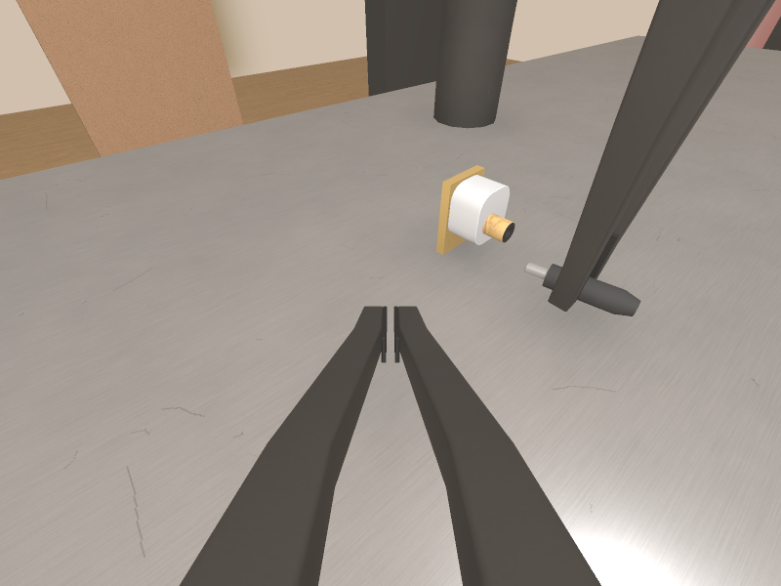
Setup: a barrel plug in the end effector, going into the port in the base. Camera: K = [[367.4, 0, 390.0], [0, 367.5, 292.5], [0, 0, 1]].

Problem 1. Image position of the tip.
(525, 266)

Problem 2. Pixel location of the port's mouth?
(508, 232)

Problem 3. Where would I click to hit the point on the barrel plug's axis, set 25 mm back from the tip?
(577, 286)

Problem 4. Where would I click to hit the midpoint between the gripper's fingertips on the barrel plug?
(572, 290)

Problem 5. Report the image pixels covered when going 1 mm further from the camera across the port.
0.7

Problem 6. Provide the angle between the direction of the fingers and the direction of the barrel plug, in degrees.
87.2 degrees

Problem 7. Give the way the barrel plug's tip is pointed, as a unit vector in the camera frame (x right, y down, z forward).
[-0.80, -0.40, 0.44]

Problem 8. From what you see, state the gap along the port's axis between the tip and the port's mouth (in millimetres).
16.5 mm

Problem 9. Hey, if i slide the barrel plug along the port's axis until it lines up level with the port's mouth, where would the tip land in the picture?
(497, 252)

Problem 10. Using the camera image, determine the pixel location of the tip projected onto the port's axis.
(537, 245)

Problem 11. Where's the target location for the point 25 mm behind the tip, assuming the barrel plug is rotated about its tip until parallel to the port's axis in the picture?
(574, 290)

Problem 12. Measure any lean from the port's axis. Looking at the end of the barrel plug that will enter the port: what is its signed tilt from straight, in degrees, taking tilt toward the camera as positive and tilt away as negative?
8.0°

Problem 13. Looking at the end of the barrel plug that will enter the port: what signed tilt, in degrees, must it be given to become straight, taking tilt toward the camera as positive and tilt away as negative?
-8.0°

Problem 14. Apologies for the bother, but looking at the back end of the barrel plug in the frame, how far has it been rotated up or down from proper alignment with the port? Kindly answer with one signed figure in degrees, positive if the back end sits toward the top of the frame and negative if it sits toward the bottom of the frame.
+5.2°

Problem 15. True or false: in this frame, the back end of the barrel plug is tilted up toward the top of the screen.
True
